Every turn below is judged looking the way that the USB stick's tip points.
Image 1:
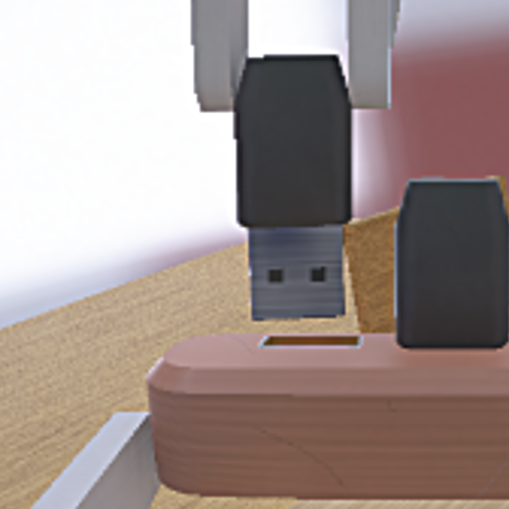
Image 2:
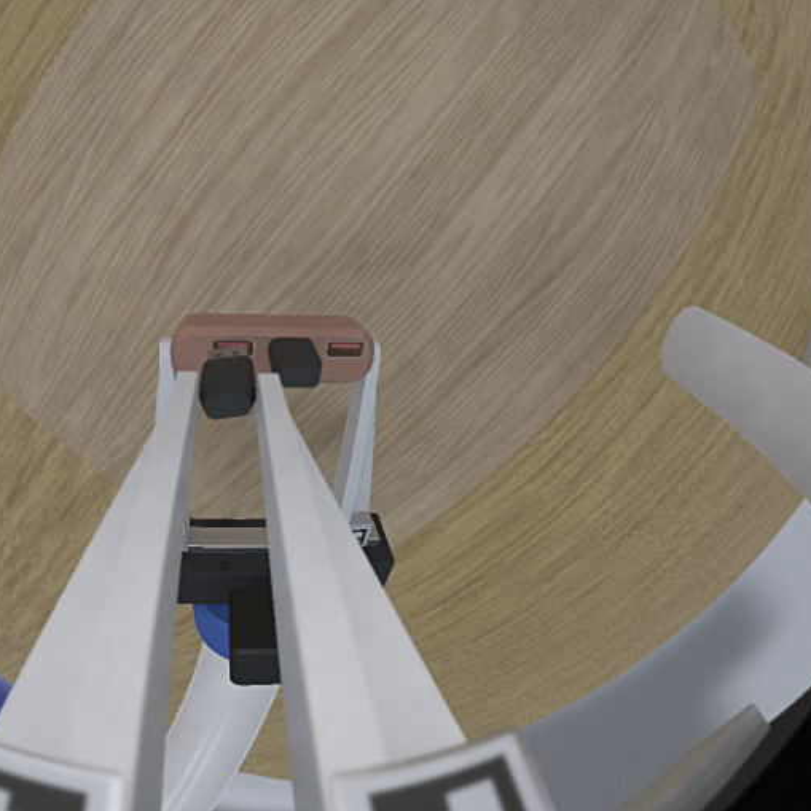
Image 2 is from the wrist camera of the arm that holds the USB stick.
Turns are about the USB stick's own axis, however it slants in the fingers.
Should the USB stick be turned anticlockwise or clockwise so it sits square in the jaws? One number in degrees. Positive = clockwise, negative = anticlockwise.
10
